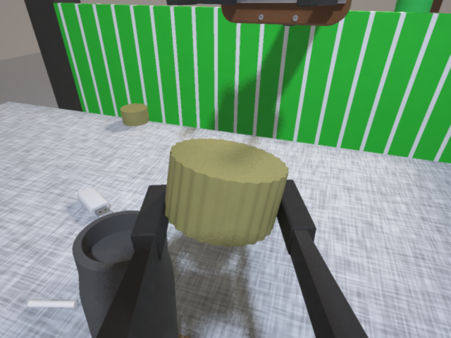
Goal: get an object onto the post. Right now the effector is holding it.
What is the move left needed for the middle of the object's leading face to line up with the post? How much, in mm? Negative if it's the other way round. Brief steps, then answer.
Leading end at (219, 211), post at (121, 235)
Gap along the axis ≈ 15.1 mm
Pushed straight on, it lands at (218, 240)
Its miss has a component of 96.9 px right
Scale that way ≈ 2.39 px/mm
Offset = 96.9 / 2.39 = 40.5 mm
Answer: 40.5
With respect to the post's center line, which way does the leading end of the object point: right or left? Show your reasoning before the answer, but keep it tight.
Leading end at (219, 211)
20 mm back along its center line: (228, 166)
If it were straight, that would be at (221, 167)
The difference has a component of 7.9 px right
At about 2.62 px/mm, that's 7.9 / 2.62 = 3.0 mm
Its back end leans asin(3.0 / 20) = 9° that way, so its leading end points left
Answer: left
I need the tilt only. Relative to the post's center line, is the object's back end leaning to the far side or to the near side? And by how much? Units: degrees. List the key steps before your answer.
Leading end at (219, 211)
20 mm back along its center line: (228, 166)
If it were straight, that would be at (221, 167)
The difference has a component of 1.7 px to the far side
At about 1.34 px/mm, that's 1.7 / 1.34 = 1.3 mm
Its back end leans asin(1.3 / 20) = 4° that way, so its leading end points to the near side
Answer: 4° to the far side
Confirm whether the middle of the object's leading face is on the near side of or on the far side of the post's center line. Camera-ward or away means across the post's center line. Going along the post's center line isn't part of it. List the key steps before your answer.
Leading end at (219, 211), post at (121, 235)
Gap along the axis ≈ 15.1 mm
Pushed straight on, it lands at (218, 240)
Its miss has a component of 16.5 px to the near side
Scale that way ≈ 1.57 px/mm
Offset = 16.5 / 1.57 = 10.5 mm
Answer: near side
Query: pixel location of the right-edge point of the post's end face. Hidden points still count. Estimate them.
(164, 230)
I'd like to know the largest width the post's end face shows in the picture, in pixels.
93
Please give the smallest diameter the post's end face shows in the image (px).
54
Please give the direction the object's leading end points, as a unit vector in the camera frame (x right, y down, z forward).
[-0.17, 0.91, 0.37]
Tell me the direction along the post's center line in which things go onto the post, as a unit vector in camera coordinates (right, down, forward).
[-0.04, 0.89, 0.46]
